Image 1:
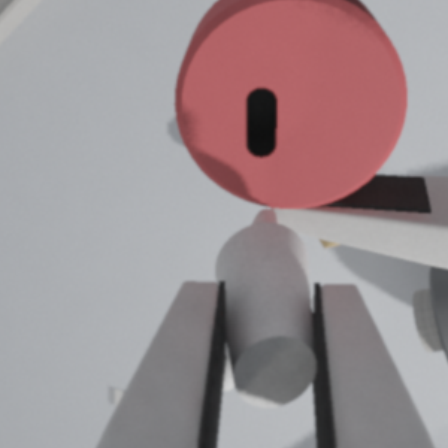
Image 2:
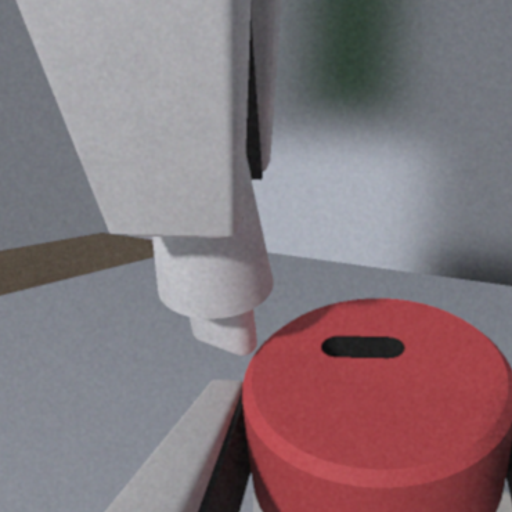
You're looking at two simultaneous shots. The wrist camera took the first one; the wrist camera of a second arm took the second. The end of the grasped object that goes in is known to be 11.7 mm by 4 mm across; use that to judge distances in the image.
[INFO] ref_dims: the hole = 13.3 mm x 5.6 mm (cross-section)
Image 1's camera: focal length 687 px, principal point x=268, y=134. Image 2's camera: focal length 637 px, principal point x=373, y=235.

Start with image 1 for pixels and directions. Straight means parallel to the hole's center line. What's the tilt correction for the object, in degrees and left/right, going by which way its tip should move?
4° right
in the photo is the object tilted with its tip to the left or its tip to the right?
left
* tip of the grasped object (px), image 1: x=257, y=233
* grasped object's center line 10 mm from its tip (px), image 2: x=217, y=289
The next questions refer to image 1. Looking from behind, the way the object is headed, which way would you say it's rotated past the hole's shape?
Clockwise.
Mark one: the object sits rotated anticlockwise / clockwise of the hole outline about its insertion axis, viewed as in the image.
clockwise
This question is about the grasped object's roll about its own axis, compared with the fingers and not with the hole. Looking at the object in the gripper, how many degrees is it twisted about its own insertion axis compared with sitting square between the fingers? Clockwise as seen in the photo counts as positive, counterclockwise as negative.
25°
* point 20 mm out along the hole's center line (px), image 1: x=261, y=171
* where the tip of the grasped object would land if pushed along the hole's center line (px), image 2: x=225, y=341
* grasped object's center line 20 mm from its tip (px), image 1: x=265, y=297
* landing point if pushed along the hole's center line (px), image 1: x=257, y=232
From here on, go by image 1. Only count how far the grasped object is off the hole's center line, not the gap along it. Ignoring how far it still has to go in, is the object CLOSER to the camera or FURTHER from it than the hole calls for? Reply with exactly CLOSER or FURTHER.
FURTHER
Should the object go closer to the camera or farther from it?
Closer
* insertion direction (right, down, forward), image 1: [-0.01, -0.37, 0.93]
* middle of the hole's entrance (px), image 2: x=362, y=346
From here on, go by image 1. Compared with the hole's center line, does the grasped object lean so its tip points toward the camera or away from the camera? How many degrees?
0°
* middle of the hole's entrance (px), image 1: x=261, y=123
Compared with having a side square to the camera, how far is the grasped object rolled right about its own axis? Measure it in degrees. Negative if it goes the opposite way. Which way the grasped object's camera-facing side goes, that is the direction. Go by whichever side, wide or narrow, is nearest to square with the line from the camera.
32
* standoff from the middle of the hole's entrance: 0 mm
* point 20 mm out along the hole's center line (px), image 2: x=363, y=235
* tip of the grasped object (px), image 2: x=225, y=339
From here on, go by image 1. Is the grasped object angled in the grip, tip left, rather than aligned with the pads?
yes
